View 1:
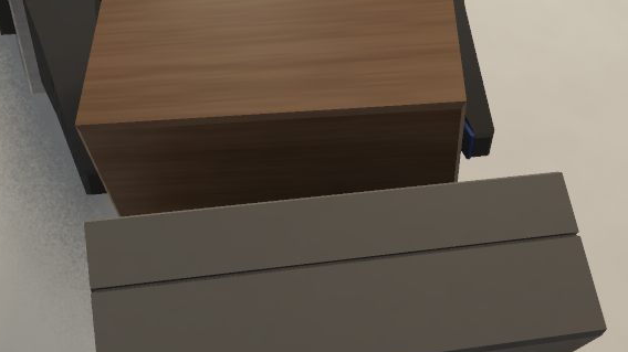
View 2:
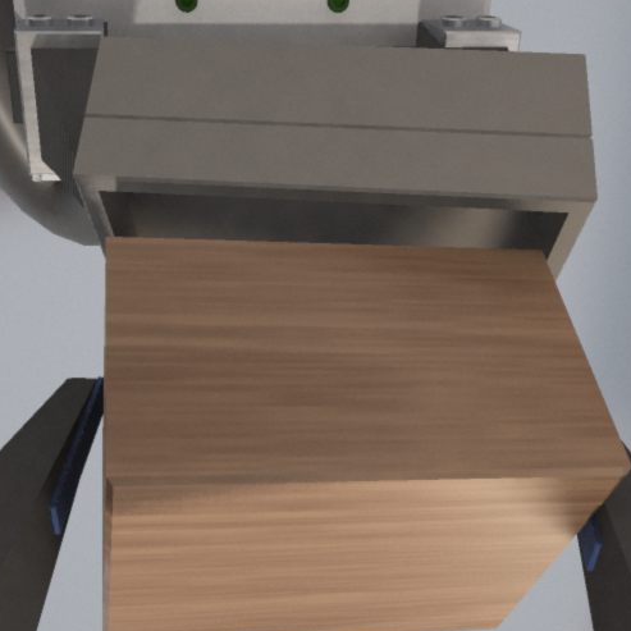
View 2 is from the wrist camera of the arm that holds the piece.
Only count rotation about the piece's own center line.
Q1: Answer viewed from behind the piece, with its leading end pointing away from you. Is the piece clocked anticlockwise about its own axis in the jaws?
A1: no
